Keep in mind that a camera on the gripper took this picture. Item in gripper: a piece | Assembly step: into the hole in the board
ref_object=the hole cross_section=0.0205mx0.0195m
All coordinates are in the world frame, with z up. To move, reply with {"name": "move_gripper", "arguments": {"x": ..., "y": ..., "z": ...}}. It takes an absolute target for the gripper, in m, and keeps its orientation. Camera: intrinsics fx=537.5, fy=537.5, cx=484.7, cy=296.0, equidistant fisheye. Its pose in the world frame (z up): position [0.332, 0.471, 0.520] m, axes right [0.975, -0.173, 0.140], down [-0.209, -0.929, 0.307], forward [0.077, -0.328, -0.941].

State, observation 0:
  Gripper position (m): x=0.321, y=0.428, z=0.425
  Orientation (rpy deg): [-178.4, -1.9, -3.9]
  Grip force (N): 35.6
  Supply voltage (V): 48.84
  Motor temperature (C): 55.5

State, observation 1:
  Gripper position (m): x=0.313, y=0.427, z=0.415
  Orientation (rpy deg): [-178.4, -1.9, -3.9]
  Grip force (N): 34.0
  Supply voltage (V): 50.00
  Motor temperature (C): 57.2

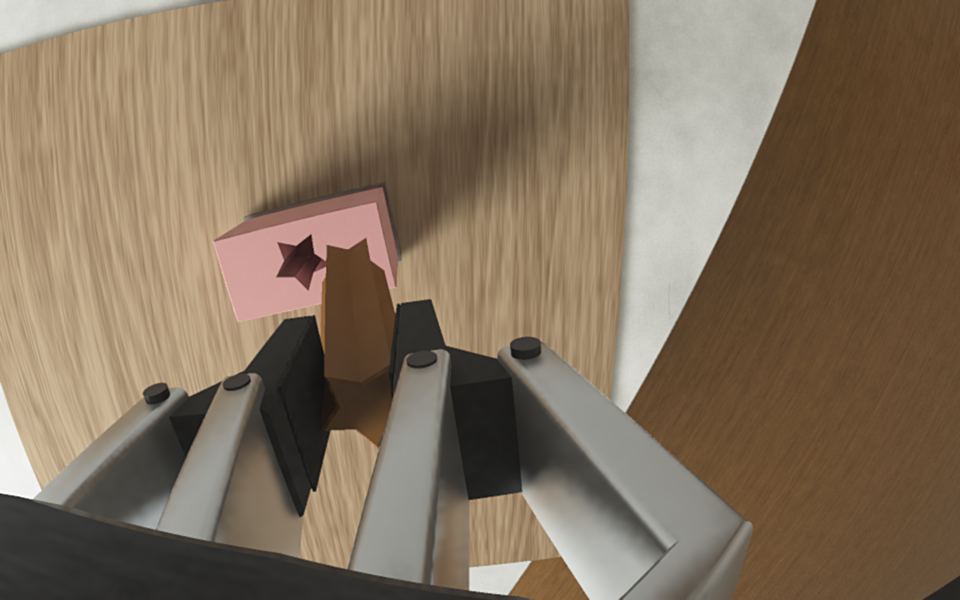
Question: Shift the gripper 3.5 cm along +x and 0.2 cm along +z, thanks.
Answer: {"name": "move_gripper", "arguments": {"x": 0.348, "y": 0.427, "z": 0.417}}
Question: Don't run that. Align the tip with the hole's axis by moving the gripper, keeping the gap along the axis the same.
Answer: {"name": "move_gripper", "arguments": {"x": 0.293, "y": 0.428, "z": 0.415}}
